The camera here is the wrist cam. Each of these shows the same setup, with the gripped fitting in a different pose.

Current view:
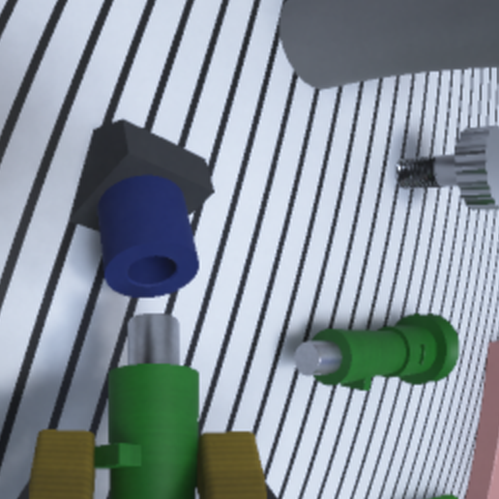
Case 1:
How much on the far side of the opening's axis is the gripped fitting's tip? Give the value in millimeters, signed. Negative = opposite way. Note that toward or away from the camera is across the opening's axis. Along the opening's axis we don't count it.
-2

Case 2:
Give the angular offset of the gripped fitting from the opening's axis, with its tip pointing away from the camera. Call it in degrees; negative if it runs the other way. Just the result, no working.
-10.8

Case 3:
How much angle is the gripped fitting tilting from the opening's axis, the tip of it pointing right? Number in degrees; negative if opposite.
8.5

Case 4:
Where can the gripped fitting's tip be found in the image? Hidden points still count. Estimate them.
[153, 321]

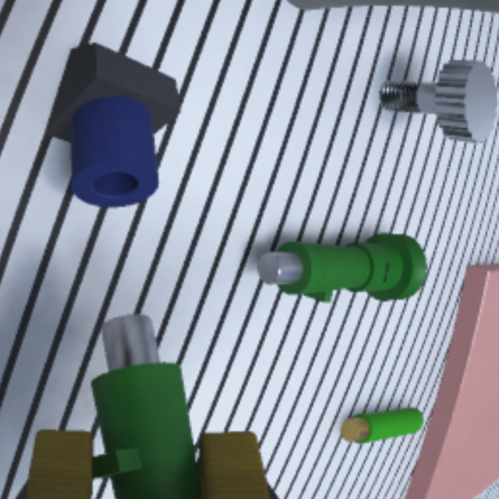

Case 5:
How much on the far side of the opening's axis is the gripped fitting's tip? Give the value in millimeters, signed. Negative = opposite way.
-5

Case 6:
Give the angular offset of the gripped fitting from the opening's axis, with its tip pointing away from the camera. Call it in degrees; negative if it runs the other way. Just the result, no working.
-0.3

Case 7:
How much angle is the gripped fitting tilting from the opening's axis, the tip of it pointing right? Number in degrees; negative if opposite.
-6.3

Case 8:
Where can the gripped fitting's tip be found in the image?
[126, 322]

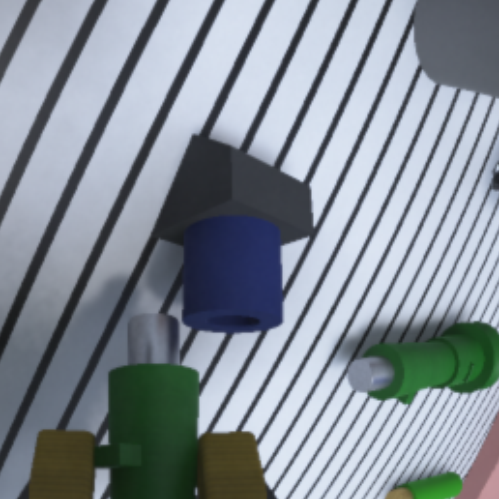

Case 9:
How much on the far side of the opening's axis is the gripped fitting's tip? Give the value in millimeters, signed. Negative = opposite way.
-2

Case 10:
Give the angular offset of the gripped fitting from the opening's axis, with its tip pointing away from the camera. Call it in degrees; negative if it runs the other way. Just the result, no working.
5.2

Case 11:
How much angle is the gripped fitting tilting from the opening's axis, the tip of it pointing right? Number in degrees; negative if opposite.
-2.6

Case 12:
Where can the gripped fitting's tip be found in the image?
[153, 321]

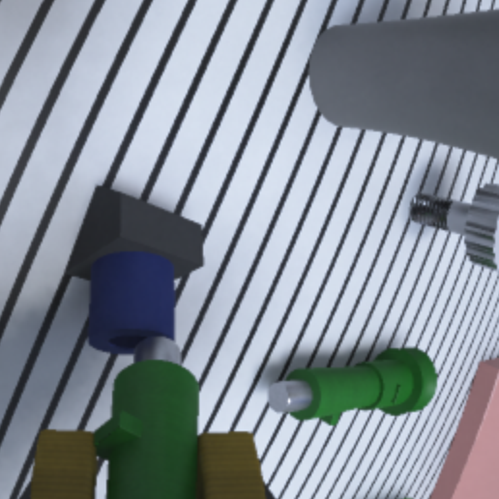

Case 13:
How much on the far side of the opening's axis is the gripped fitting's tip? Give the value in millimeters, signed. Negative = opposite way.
-7

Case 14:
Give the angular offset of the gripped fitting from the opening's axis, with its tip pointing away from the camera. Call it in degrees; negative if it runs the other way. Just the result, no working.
29.0

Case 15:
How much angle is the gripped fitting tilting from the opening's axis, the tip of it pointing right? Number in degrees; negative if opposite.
2.4

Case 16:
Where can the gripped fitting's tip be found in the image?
[157, 352]

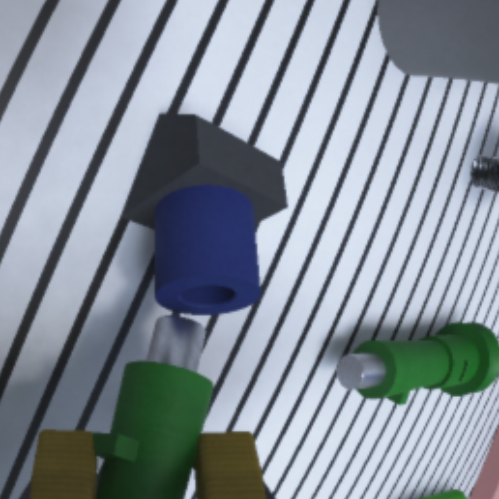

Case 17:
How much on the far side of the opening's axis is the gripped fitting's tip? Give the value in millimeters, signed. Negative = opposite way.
4

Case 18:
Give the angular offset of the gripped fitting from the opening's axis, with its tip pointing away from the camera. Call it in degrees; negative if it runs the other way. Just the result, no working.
1.8

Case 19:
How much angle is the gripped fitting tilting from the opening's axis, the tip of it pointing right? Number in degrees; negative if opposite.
13.0

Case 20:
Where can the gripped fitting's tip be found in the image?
[181, 325]

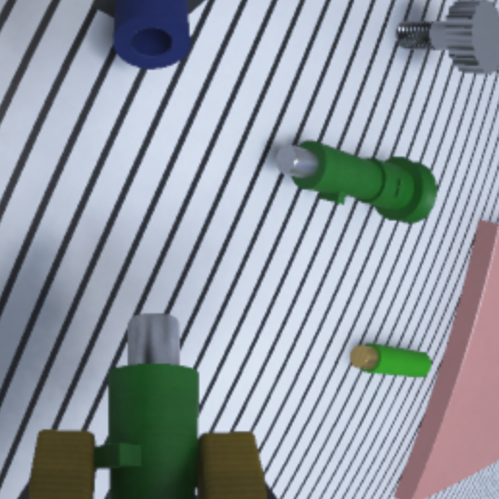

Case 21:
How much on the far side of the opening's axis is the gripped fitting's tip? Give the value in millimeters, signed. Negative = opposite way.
0

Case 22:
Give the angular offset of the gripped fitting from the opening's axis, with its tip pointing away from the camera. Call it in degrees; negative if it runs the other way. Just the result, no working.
0.0

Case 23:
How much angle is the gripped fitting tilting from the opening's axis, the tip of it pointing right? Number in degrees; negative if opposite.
0.0

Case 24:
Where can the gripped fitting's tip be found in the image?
[153, 321]

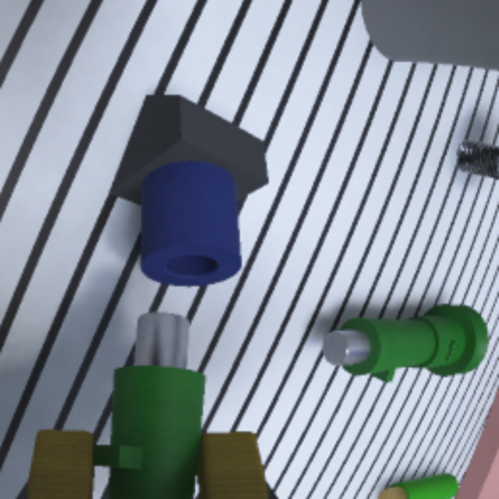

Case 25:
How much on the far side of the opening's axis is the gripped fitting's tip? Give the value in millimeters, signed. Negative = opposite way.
0

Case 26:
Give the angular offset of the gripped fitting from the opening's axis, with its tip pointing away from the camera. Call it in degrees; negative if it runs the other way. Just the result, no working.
-3.8

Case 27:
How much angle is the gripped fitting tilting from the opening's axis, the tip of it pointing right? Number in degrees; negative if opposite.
4.0

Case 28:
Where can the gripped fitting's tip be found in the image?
[163, 319]

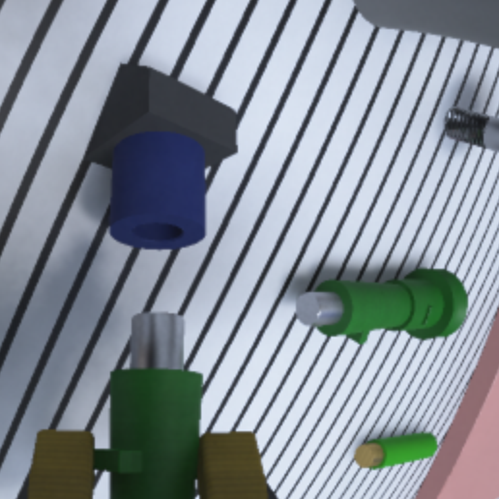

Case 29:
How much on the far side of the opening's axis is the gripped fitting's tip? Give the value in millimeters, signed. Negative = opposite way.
-4

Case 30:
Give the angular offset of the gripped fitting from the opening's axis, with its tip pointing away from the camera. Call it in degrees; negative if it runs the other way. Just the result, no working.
-1.5

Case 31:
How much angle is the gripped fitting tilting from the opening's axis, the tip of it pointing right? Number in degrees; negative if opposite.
0.1

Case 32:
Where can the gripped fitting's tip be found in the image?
[158, 317]
